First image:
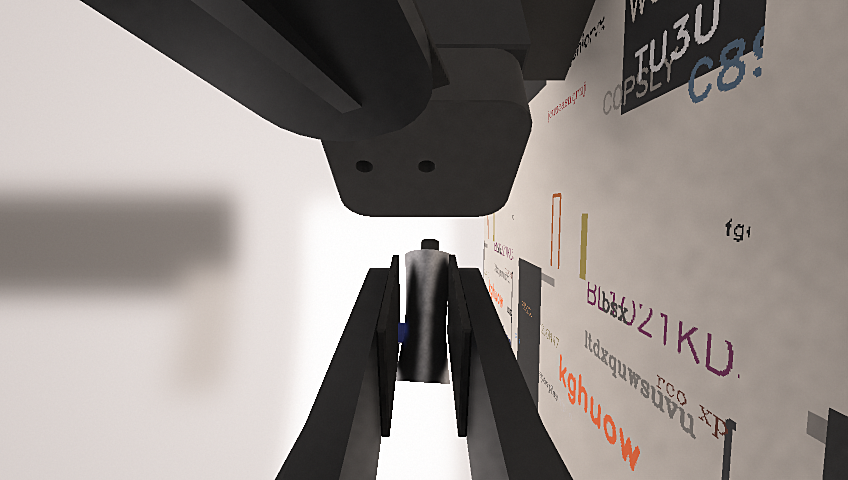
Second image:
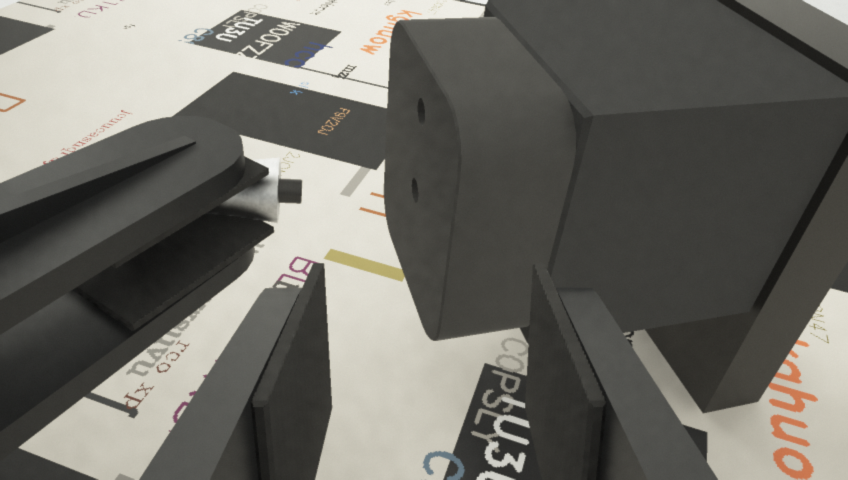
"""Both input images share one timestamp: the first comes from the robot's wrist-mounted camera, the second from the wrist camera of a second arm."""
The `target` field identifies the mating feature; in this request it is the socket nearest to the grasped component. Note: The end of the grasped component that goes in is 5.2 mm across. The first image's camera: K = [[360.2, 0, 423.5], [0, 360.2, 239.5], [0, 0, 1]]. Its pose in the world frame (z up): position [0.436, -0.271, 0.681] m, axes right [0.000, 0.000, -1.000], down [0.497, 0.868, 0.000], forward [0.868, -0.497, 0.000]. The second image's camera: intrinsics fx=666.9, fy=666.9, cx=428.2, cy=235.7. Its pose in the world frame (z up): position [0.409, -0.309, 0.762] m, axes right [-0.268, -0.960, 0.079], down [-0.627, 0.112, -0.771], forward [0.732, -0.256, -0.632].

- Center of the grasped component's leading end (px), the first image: (430, 241)
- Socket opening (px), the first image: (426, 166)
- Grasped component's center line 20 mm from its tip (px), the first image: (426, 313)
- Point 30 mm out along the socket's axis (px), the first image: (427, 255)
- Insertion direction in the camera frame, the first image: [0.00, -0.87, 0.50]
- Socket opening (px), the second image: (414, 190)
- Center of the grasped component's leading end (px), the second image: (302, 191)
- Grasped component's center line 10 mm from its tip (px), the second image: (252, 189)
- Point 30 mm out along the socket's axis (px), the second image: (270, 204)
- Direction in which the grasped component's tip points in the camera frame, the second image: [0.98, 0.04, 0.18]
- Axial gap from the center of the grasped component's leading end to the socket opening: 23.2 mm
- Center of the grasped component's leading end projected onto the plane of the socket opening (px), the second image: (409, 181)
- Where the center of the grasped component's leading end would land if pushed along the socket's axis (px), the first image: (429, 176)
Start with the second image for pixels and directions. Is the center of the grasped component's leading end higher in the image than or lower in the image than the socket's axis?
Higher
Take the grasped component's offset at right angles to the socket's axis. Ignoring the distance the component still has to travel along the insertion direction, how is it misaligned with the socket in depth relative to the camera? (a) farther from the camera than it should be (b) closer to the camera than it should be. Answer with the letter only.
a
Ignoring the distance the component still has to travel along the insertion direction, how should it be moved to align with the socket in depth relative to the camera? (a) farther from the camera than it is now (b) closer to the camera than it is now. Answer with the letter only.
b
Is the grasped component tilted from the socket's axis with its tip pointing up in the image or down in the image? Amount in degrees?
8 degrees down
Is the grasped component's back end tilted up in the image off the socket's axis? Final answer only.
Yes
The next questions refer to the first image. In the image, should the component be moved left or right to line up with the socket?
Left
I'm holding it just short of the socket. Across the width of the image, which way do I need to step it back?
To the left.
